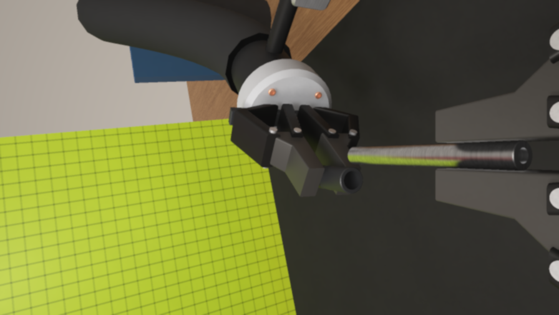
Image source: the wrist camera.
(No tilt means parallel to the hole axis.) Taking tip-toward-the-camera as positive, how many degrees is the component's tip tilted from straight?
2 degrees

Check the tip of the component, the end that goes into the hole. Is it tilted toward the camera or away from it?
Toward the camera

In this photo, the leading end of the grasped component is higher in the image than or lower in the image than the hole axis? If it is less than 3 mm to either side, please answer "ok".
higher

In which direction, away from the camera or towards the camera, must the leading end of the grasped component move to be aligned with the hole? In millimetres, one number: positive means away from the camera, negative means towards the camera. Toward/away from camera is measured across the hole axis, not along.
+4.3

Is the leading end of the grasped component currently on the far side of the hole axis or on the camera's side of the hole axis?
camera's side

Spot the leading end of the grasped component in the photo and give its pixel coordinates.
(354, 155)

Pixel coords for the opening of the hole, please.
(351, 180)

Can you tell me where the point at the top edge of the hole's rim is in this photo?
(352, 170)

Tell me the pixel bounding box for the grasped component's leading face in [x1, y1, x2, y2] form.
[347, 146, 362, 163]

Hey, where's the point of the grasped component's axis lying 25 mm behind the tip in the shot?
(392, 155)

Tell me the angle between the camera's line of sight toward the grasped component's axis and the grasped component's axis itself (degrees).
35

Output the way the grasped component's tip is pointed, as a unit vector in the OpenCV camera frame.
[-0.38, -0.01, 0.93]

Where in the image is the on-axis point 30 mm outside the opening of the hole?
(393, 185)

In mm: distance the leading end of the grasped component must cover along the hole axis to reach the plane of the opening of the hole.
7.9 mm

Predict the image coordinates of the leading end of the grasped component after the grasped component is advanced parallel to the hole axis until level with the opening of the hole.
(345, 155)

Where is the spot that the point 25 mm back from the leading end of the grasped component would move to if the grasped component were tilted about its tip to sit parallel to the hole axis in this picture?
(390, 155)
